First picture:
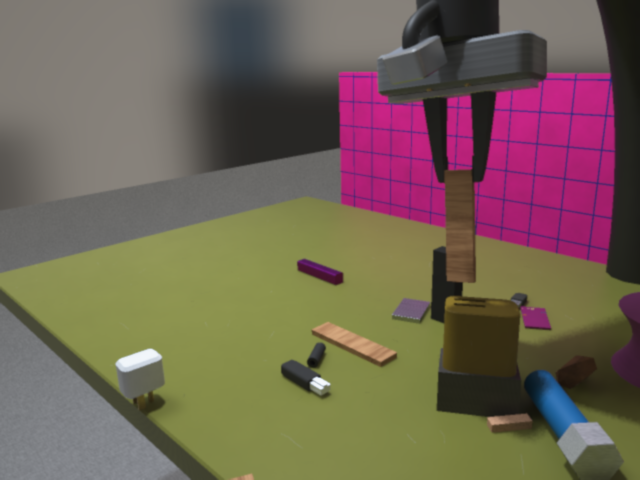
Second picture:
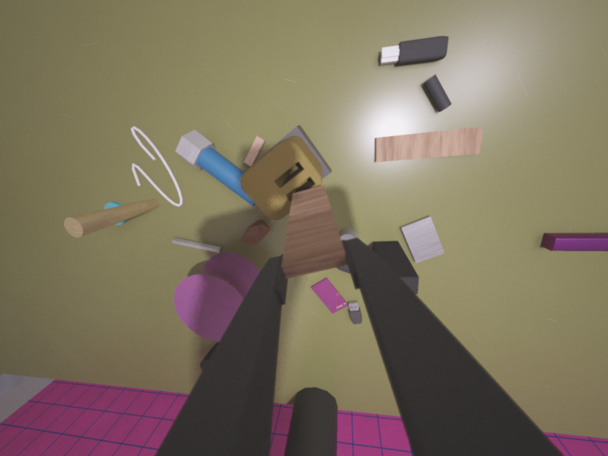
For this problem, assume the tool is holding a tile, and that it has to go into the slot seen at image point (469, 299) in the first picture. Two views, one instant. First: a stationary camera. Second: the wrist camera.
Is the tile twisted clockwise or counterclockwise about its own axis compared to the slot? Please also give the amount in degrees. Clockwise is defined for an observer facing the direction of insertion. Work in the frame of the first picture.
clockwise, 23°
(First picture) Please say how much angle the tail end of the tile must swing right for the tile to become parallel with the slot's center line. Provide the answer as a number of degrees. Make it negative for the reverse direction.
4
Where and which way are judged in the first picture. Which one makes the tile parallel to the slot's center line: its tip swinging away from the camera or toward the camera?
away
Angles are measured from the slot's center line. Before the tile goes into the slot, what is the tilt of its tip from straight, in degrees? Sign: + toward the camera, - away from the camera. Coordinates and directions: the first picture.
+2°
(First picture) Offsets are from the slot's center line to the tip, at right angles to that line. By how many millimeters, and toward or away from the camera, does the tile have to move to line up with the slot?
3 mm toward the camera.
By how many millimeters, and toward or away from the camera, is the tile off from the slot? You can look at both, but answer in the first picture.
3 mm away from the camera.
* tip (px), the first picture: (461,281)
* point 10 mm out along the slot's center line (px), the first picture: (470,289)
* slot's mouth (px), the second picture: (300,190)
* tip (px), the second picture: (309,193)
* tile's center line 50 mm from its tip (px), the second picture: (311,217)
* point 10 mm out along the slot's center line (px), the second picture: (299,193)
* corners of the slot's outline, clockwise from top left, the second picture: (285,195), (309,176), (315,184), (291,202)
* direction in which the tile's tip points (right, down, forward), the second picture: [0.00, -0.42, 0.91]
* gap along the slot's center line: 16 mm
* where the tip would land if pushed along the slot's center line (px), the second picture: (310,187)
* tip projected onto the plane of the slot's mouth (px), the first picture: (460,298)
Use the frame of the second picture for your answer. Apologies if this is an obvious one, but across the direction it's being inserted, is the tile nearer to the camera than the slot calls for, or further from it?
nearer
